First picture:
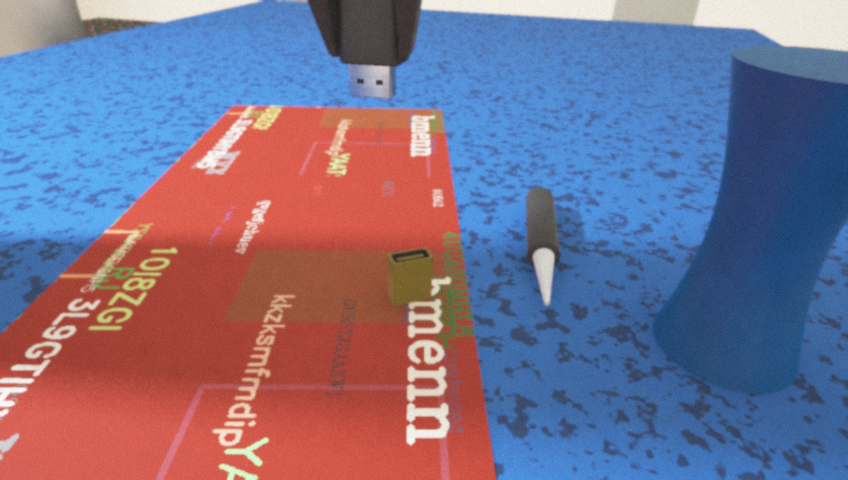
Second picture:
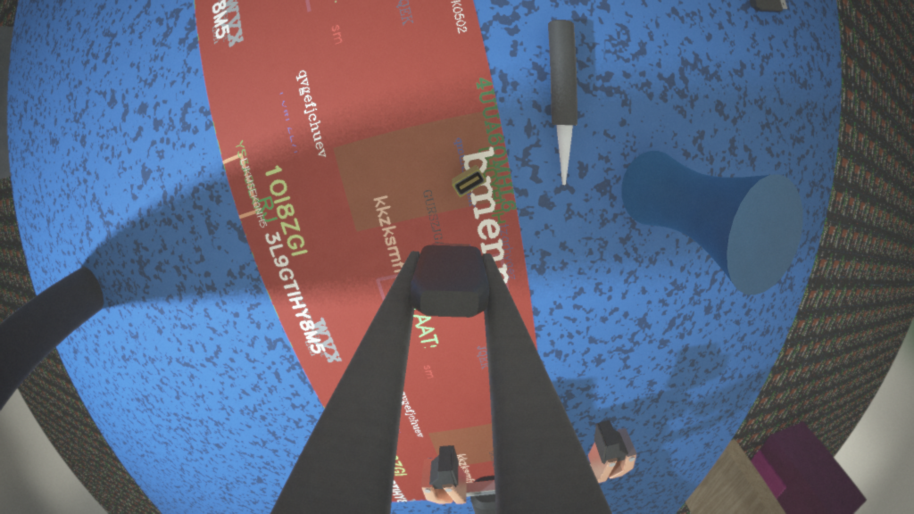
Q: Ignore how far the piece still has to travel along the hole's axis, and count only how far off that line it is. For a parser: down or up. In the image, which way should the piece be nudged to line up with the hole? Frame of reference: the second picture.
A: up
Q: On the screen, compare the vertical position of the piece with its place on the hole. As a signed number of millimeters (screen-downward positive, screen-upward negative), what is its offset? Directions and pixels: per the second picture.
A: +15.5 mm
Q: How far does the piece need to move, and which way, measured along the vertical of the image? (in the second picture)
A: 15.5 mm toward the top
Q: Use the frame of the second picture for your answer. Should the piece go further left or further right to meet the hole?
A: right
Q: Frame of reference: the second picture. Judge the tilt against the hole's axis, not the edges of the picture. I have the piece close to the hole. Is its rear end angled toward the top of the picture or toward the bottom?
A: Top
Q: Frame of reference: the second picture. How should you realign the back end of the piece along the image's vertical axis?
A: Tilt it down
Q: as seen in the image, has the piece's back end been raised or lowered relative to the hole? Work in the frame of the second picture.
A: it's been raised.
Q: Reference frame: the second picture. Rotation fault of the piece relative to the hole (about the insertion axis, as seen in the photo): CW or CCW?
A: CW
